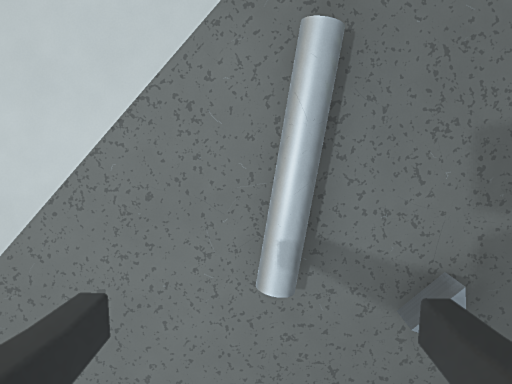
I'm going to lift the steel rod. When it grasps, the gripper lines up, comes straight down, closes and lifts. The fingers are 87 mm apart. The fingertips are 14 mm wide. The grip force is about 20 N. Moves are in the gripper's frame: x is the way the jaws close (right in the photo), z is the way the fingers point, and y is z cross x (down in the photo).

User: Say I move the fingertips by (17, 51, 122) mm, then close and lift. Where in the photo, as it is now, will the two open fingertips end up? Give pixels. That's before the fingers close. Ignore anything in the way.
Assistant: (222, 296) and (356, 298)

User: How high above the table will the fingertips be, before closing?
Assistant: 19 mm

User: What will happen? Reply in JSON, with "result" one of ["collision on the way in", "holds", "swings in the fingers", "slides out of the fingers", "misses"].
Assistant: {"result": "slides out of the fingers"}
